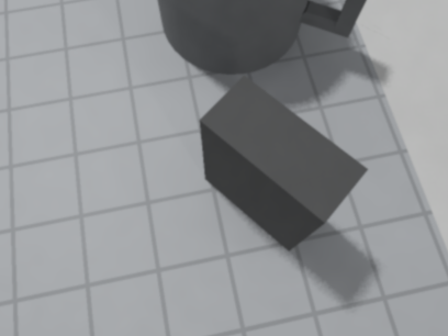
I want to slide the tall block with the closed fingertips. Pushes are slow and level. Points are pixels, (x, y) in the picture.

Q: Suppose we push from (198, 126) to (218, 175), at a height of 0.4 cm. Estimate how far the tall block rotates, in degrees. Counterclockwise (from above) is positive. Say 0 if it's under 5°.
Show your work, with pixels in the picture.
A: In the picture, it goes mostly down.
The center of mass is at (269, 175). Projected to the push's height, it's at (261, 194).
The push's line passes left of the center of mass.
Pushing down, left of the center of mass, turns it counterclockwise.
Answer: 15
